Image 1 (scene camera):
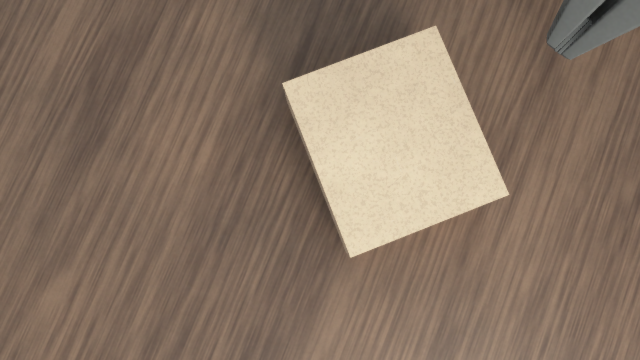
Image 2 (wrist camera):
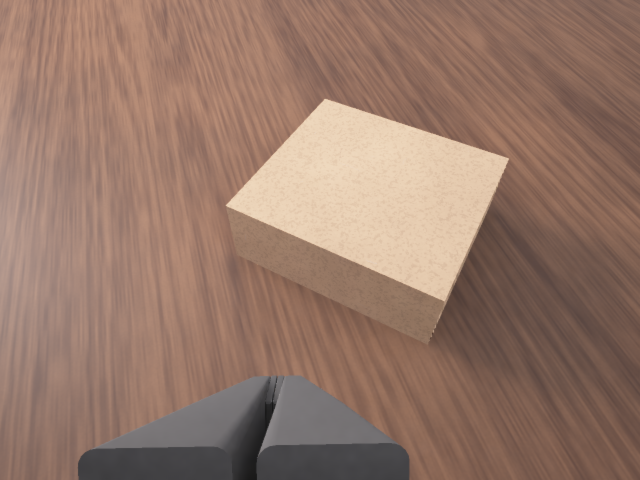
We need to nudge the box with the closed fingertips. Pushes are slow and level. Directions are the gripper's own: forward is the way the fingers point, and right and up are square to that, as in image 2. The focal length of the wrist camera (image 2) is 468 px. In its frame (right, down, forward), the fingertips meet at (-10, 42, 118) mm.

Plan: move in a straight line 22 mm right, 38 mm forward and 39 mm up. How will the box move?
It slides along with almost no turn.

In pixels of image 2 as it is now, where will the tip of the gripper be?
(351, 236)
